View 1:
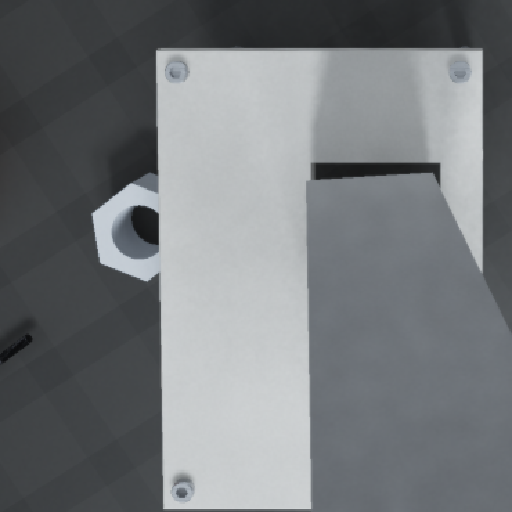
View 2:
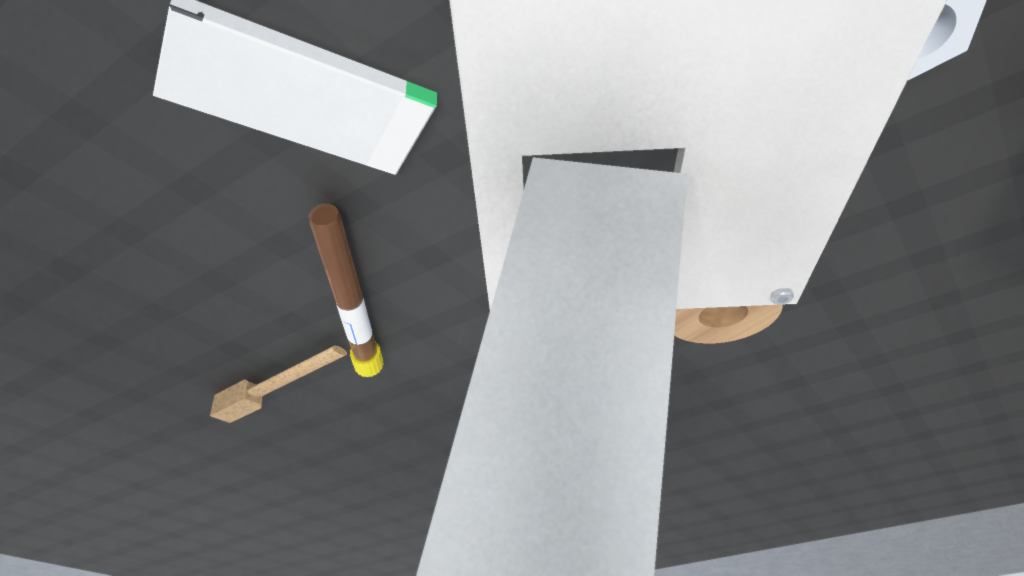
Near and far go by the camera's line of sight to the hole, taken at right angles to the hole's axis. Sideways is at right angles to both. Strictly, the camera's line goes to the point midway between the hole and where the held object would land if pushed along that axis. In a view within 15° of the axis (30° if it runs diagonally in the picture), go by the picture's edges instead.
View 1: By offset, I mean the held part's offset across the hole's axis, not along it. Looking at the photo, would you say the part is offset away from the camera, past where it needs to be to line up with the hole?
Yes

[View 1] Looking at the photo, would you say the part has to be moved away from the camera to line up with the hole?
No

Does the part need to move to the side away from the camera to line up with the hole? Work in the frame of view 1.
No

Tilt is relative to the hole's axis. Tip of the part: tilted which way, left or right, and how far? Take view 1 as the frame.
14° to the left

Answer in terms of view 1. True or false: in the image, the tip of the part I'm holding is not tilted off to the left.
False

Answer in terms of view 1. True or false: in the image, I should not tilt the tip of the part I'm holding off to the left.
True
